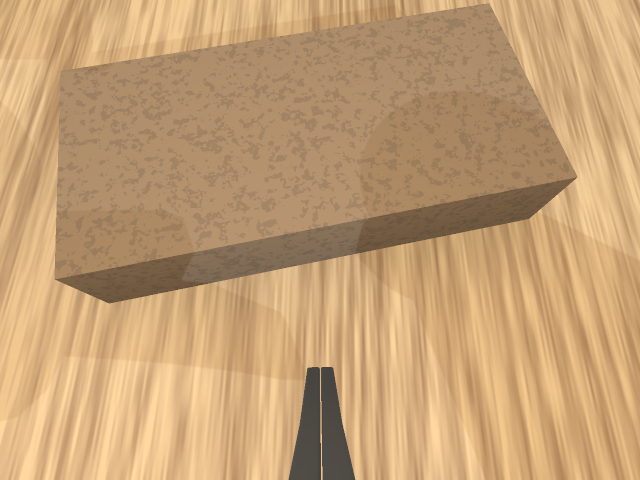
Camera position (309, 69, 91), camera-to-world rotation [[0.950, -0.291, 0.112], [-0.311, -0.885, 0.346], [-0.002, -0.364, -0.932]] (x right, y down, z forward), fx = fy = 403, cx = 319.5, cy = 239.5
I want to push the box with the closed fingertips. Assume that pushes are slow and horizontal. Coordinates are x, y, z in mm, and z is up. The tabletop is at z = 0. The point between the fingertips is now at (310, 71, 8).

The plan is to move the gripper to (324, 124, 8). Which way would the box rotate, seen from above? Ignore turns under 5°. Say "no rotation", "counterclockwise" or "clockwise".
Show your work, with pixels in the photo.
The push goes from (320, 385) to (307, 147).
In the photo, it goes mostly up.
The center of mass is at (305, 148). Projected to the push's height, it's at (305, 153).
The push's line passes through the center of mass.
Pushing up, through the center of mass, slides it with almost no turn.
Answer: no rotation

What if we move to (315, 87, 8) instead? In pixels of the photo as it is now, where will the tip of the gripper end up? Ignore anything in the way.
(319, 298)

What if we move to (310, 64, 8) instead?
(332, 423)
